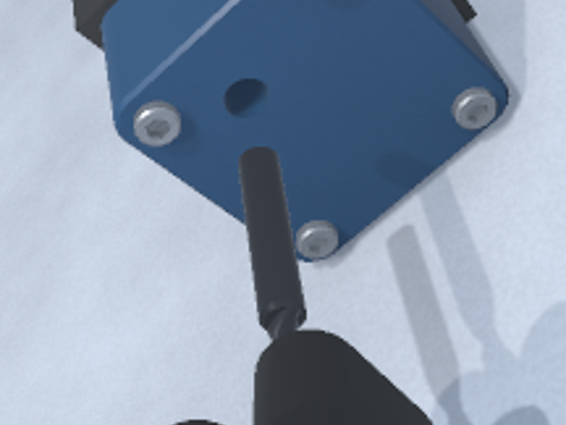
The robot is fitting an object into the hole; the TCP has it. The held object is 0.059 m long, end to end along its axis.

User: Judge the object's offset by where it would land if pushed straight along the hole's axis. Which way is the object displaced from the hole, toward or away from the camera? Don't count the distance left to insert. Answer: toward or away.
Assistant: toward
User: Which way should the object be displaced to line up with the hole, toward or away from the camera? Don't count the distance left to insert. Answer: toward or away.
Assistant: away
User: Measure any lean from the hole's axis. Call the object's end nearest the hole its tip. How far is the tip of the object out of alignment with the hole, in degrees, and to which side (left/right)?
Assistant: 5 degrees, right
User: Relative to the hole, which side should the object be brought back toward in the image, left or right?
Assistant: Right
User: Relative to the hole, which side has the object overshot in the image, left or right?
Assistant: Left
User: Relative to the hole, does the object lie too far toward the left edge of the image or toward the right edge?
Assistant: It lies too far toward the left edge.
